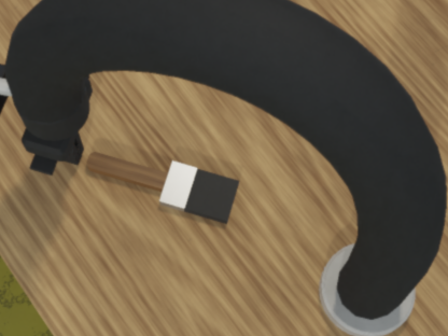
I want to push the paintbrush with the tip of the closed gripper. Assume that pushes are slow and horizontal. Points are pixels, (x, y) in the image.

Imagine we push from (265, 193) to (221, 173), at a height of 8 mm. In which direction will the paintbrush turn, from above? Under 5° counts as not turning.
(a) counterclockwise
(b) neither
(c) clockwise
a
